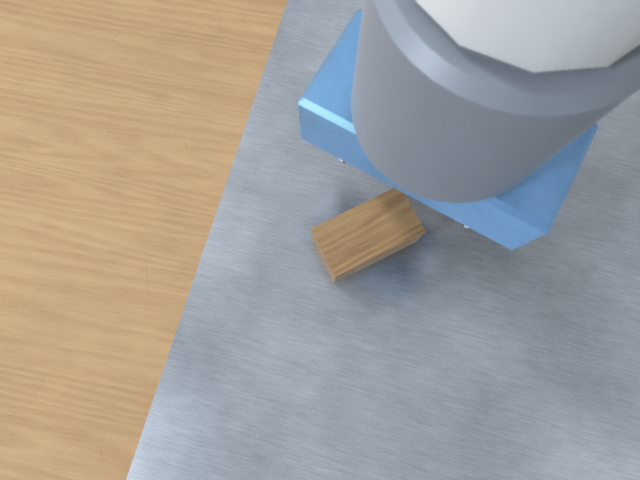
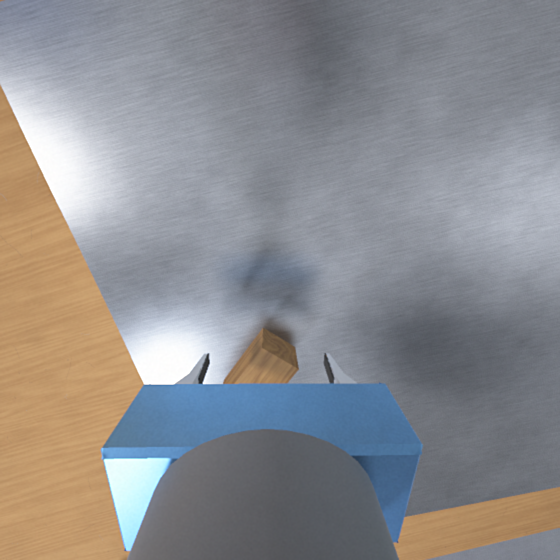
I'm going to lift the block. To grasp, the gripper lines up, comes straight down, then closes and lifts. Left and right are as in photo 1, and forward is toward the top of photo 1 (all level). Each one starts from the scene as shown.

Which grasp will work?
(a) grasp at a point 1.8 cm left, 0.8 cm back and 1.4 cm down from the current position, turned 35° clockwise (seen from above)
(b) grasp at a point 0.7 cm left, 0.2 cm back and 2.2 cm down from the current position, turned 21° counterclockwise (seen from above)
(a)

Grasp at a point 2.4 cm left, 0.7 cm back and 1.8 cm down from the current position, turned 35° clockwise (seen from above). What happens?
It's held firmly, and lifts cleanly.

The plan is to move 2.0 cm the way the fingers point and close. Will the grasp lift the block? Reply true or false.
false

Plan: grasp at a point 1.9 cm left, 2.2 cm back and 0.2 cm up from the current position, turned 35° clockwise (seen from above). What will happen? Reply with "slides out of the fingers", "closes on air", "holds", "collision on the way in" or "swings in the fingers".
closes on air

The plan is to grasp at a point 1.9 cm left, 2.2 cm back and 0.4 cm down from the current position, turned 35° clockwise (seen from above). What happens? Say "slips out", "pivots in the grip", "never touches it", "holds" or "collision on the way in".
never touches it

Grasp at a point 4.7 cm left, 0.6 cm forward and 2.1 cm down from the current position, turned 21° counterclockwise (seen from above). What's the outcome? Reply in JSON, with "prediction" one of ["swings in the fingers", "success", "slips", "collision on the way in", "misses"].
{"prediction": "collision on the way in"}

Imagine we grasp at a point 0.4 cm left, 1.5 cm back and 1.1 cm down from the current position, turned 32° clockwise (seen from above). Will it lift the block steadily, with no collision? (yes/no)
yes

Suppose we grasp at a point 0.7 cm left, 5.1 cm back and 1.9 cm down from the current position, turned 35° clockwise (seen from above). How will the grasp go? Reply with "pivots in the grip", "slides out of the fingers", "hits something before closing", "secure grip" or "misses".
hits something before closing

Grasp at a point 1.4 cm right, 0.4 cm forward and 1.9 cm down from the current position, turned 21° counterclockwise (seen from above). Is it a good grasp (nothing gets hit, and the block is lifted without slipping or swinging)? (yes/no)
no

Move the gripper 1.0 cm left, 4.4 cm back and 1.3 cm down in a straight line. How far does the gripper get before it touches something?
About 3.1 cm
